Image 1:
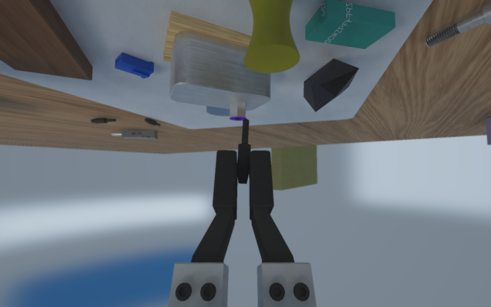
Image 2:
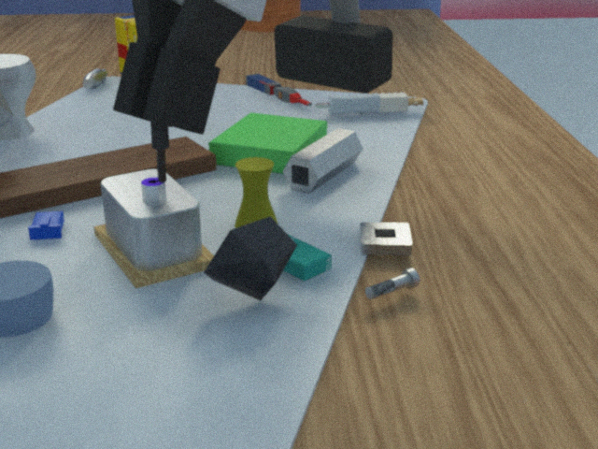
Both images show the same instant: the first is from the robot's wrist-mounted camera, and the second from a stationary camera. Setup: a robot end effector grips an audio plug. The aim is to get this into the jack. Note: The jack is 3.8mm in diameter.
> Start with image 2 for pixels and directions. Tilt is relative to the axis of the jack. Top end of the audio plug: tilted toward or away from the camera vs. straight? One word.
away

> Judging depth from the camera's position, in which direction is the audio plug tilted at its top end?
Away from the camera's position

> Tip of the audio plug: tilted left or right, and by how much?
Left by 2°

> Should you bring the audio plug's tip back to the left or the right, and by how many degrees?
The right, 2°

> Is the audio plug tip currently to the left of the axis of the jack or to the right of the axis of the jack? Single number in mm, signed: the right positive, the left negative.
3.6

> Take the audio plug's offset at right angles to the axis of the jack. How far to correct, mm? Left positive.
3.6 mm

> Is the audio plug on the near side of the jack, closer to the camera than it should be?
Yes

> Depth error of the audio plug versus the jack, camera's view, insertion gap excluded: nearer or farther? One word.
nearer
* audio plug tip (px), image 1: (246, 119)
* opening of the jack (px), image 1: (238, 118)
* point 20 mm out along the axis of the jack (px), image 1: (237, 155)
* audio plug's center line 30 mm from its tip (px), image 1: (243, 174)
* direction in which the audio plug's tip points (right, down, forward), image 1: [0.05, -0.99, 0.15]
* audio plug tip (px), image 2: (162, 181)
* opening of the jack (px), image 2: (153, 181)
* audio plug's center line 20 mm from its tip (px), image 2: (159, 132)
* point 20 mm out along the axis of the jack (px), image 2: (149, 133)
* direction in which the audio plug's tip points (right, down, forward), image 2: [-0.01, 0.95, 0.33]
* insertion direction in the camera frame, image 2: [0.00, 0.91, 0.42]
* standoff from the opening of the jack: 0.7 mm
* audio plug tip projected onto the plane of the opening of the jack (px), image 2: (162, 183)
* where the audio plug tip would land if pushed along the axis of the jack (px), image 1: (246, 118)

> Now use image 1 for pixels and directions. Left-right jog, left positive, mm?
4.3 mm
